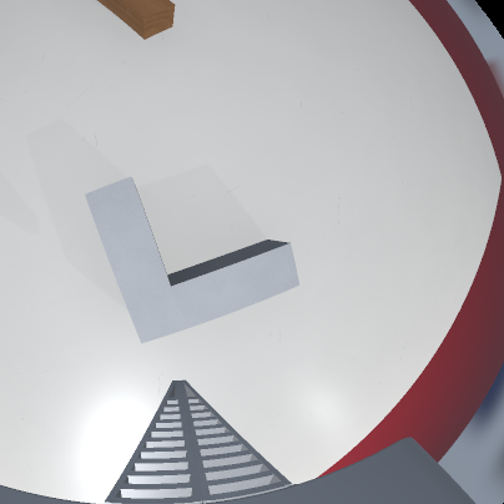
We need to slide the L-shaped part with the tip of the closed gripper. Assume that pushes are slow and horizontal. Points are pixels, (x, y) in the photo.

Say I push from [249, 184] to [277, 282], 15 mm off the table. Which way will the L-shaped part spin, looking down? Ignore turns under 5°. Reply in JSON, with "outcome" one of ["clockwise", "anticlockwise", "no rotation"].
{"outcome": "clockwise"}
